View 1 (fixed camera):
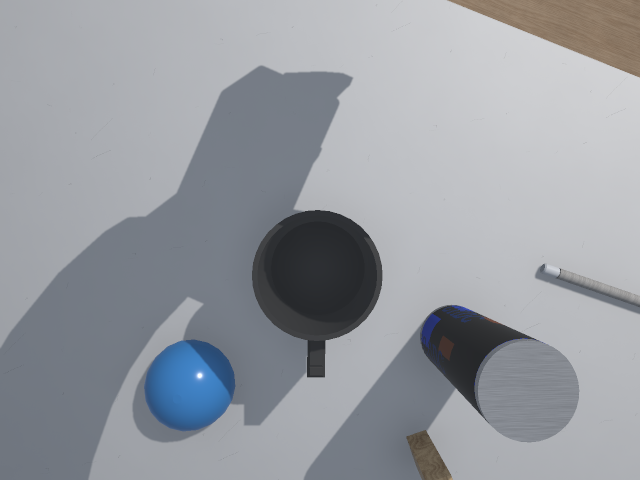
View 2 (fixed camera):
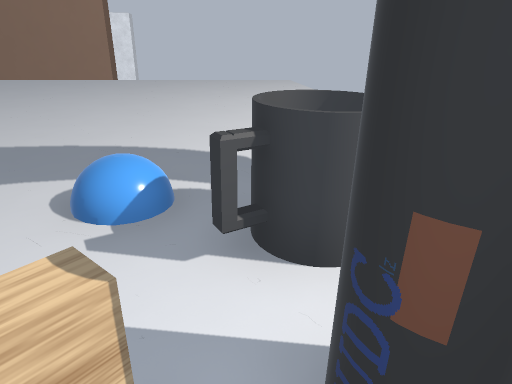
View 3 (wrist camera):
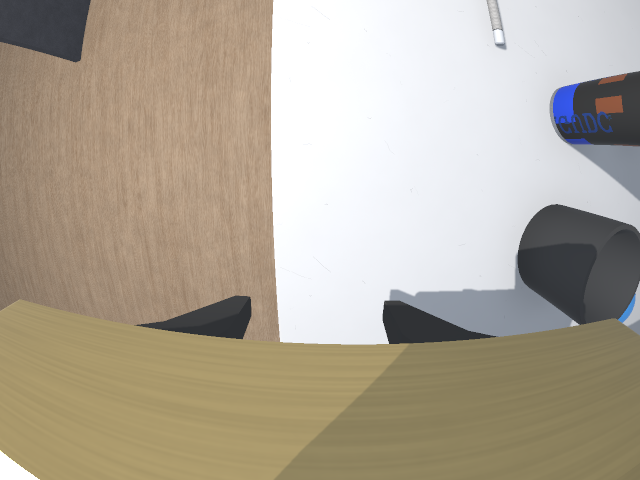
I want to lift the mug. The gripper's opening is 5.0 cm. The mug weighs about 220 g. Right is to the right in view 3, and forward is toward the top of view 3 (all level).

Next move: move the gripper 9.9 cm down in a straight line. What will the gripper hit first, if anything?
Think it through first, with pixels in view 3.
Path of the gripper's tip: [317, 308] to [320, 240]
Height above the table: 11.4 cm to 1.5 cm
Nothing is in the way.
Answer: Nothing
